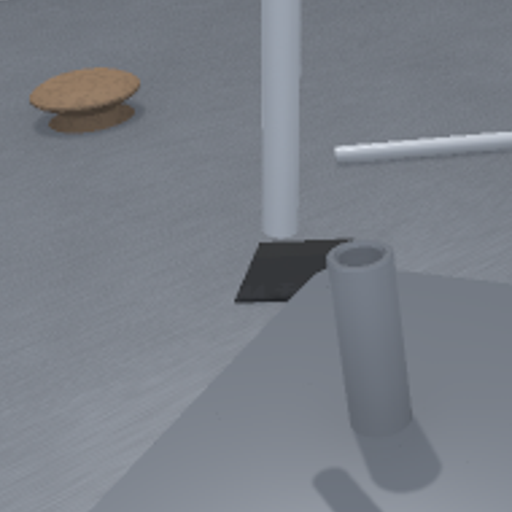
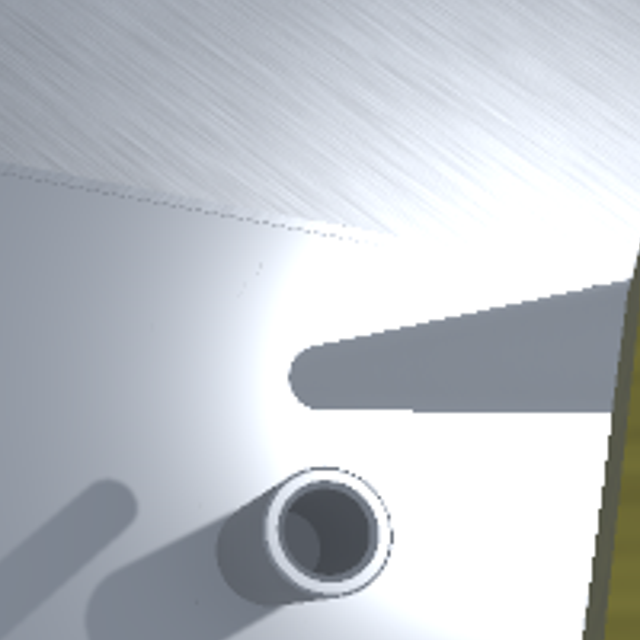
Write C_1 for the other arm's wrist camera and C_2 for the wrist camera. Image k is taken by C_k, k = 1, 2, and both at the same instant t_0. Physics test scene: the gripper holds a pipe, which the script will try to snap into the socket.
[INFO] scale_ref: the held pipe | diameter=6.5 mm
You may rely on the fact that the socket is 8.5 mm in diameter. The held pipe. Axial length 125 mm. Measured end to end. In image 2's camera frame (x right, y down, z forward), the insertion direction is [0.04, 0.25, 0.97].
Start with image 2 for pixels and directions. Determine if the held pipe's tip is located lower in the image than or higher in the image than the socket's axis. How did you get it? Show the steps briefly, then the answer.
Tip at (321, 377), socket at (328, 531)
Gap along the axis ≈ 5.4 mm
Pushed straight in, it lands at (311, 386)
Its miss has a component of 144.5 px up in the image
Scale that way ≈ 10.1 px/mm
Offset = 144.5 / 10.1 = 14.3 mm
Answer: Higher
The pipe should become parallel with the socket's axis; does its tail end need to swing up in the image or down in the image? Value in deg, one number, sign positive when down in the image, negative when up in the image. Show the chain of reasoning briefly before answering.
Tip at (321, 377)
50 mm back along its center line: (484, 361)
If it were straight, that would be at (468, 244)
The difference has a component of 115.3 px down in the image
At about 15.33 px/mm, that's 115.3 / 15.33 = 7.5 mm
Its tail end leans asin(7.5 / 50) = 9° that way, so its tip points up in the image
Answer: -9
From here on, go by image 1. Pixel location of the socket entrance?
(359, 253)
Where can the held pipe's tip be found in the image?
(280, 229)
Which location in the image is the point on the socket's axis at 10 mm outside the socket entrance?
(353, 205)
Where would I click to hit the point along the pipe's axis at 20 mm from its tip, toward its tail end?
(280, 130)
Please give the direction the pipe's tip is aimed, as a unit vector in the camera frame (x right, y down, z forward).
[-0.10, 0.87, 0.48]
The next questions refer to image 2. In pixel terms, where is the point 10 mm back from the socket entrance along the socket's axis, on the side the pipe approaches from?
(349, 523)
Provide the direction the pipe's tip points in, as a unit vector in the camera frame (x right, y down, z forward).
[0.03, 0.10, 0.99]
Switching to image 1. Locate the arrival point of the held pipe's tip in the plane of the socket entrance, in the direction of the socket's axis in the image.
(284, 255)
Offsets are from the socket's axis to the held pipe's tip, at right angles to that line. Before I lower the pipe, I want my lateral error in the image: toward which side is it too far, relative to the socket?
The left.
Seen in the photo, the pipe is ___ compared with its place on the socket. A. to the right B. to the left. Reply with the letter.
B
